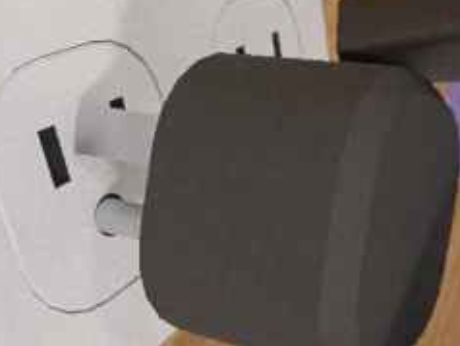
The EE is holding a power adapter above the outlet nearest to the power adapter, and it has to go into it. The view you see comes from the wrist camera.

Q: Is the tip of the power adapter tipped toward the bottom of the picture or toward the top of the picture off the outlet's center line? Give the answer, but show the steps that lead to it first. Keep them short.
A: Tip at (112, 172)
30 mm back along its center line: (296, 207)
If it were straight, that would be at (306, 185)
The difference has a component of 21.7 px toward the bottom of the picture
At about 8.33 px/mm, that's 21.7 / 8.33 = 2.6 mm
Its back end leans asin(2.6 / 30) = 5° that way, so its tip points toward the top of the picture
Answer: up

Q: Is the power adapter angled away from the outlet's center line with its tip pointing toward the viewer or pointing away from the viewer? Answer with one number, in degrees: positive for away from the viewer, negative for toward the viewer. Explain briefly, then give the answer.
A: Tip at (112, 172)
30 mm back along its center line: (296, 207)
If it were straight, that would be at (306, 185)
The difference has a component of 7.9 px toward the viewer
At about 3.92 px/mm, that's 7.9 / 3.92 = 2.0 mm
Its back end leans asin(2.0 / 30) = 4° that way, so its tip points away from the viewer
Answer: +4

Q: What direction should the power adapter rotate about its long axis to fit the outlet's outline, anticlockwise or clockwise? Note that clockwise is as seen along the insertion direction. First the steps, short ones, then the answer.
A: Across its tip, its midline runs from (104, 231) to (120, 113)
Matched to the outlet, that would run from (124, 225) to (99, 115)
So it's rolled about 26° clockwise
Answer: anticlockwise
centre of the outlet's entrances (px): (100, 175)
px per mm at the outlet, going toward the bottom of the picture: 7.4
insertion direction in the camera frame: [-0.93, -0.08, 0.37]
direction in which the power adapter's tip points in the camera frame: [-0.89, -0.16, 0.43]
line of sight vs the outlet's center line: 46 degrees

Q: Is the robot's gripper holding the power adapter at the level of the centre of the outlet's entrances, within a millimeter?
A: yes
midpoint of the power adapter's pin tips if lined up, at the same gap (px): (105, 176)
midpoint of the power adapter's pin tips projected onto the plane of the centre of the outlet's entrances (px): (107, 172)
